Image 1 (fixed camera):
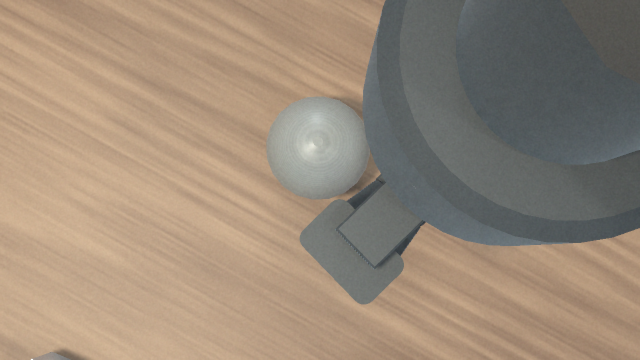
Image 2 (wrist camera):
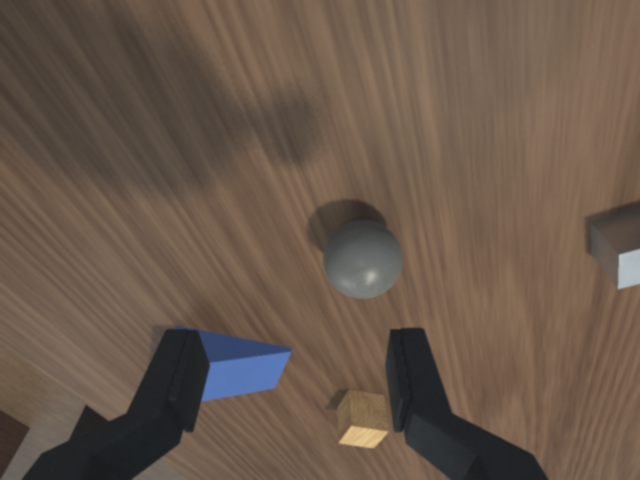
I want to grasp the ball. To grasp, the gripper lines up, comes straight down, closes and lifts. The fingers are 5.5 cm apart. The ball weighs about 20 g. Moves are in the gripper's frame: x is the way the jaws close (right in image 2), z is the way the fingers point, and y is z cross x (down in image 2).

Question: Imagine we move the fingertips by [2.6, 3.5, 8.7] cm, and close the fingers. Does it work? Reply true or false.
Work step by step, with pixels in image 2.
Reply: Open fingertips: [305, 247] and [410, 246]
Their height above the table: 1.1 cm
Way in: clear.
The fingers overlap it by 2.9 cm from their tips.
Width at the pads: 3.9 cm
Once gripped, the pads press on it head-on.
Weight: about 20 g
Center of mass: [362, 258], 0.0 cm horizontally from the middle of where it's gripped
The pads can hold that.
Answer: true
